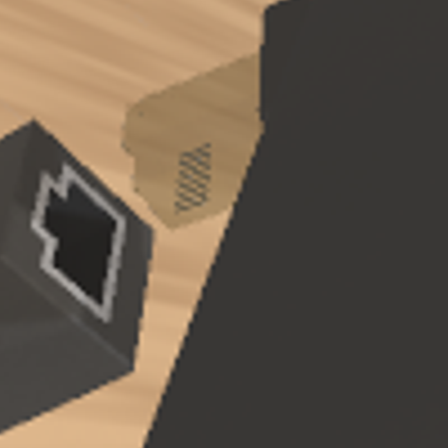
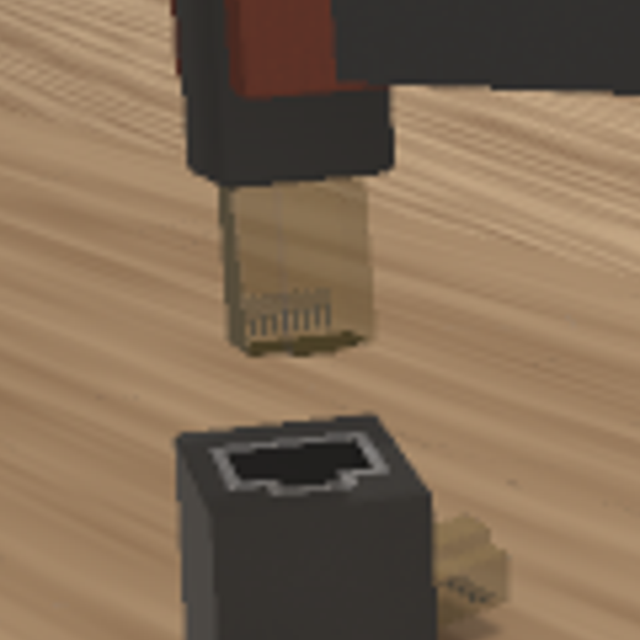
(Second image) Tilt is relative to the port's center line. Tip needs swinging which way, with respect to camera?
Away from the camera.
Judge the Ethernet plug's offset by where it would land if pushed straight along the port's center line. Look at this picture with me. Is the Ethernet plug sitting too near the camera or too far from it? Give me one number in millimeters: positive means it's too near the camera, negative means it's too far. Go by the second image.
+4 mm
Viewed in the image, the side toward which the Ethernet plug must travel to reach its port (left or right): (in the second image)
Left
